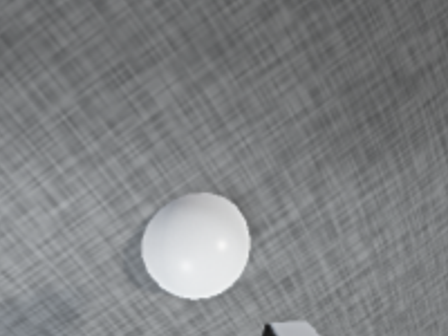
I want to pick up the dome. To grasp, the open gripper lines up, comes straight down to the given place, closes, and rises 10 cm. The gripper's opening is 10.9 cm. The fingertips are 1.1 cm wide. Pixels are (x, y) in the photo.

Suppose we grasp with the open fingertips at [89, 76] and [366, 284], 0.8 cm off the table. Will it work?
No.
